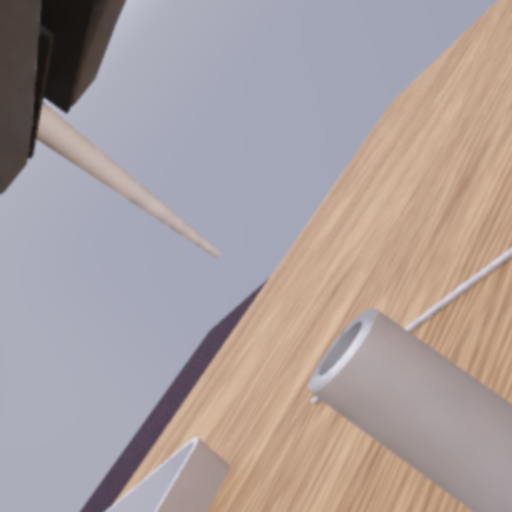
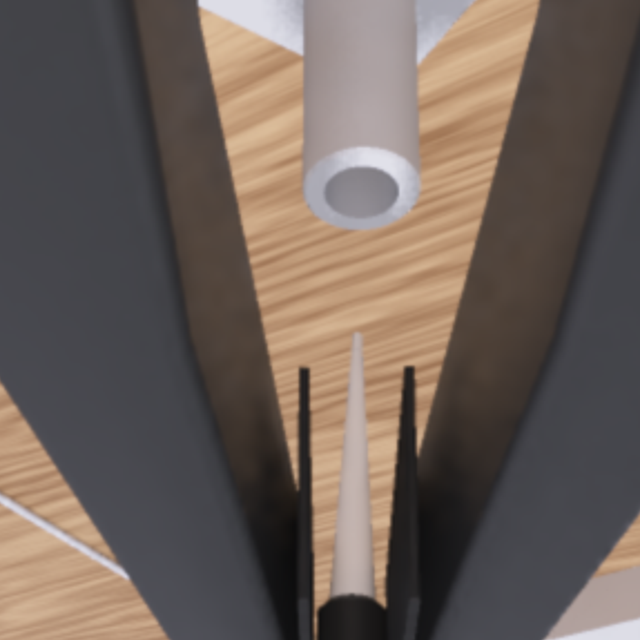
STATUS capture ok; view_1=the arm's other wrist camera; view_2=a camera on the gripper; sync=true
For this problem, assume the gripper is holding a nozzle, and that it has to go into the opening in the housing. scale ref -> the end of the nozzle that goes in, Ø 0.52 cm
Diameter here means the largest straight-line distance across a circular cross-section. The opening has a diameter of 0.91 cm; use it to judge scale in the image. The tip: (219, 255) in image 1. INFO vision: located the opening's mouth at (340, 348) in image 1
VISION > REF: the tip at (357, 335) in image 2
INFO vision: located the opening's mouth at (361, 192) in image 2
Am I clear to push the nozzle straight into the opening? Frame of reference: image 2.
Yes. It's lined up and straight, so slide it straight in.
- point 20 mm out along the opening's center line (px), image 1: (215, 258)
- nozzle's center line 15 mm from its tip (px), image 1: (131, 189)
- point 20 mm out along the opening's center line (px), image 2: (363, 337)
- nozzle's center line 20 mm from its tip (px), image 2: (354, 490)
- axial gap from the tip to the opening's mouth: 19.8 mm
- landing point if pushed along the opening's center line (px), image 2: (355, 192)
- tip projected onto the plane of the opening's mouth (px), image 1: (343, 344)
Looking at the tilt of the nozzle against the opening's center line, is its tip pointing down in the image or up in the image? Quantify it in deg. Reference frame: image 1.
1° down
